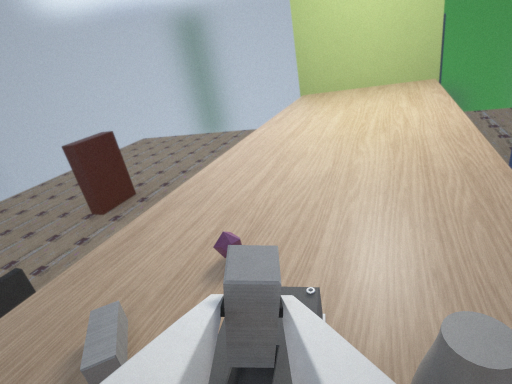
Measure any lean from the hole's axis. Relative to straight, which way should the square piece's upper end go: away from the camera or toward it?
Its upper end should go away from the camera.
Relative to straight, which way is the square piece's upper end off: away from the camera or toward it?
Its upper end is off toward the camera.
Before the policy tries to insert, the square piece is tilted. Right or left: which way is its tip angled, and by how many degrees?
Left, 9 degrees
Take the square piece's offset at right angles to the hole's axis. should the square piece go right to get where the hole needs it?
no
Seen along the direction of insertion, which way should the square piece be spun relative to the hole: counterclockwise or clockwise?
It should be spun clockwise.
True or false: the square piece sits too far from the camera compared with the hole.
True
